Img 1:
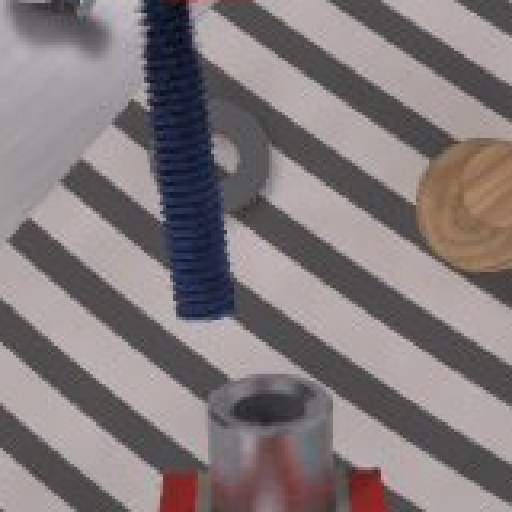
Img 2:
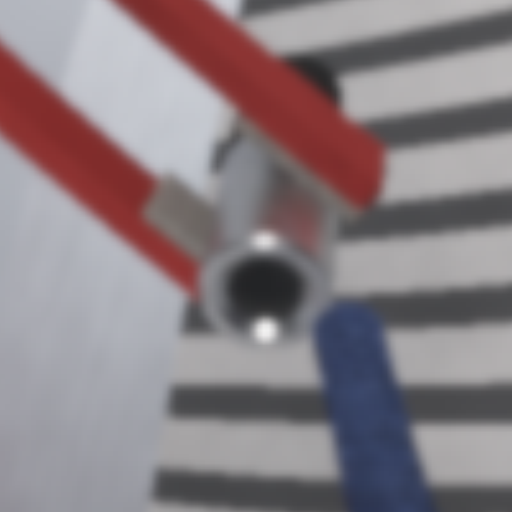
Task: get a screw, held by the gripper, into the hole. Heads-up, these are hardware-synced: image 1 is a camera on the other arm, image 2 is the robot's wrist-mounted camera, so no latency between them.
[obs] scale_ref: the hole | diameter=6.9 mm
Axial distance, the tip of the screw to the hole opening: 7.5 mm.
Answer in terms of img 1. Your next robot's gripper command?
Swing the screw's back end 5° right and 6° toward the camera, pivoting on its tip. Move the screw 5.5 mm right and 4.7 mm toward the camera. Then guide it straight in.
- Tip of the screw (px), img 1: (206, 312)
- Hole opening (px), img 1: (269, 400)
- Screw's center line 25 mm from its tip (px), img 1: (171, 57)
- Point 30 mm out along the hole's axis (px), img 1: (260, 95)
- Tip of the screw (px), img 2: (347, 330)
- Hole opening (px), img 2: (264, 296)
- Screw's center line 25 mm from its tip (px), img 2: (390, 509)
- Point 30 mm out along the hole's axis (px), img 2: (237, 504)
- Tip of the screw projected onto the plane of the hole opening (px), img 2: (348, 285)
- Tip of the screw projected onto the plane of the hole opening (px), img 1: (209, 379)
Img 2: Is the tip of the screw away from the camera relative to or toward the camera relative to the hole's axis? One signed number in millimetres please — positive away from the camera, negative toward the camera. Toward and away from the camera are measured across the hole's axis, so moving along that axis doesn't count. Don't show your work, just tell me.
-1.9
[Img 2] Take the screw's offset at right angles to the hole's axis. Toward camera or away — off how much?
1.9 mm toward the camera.
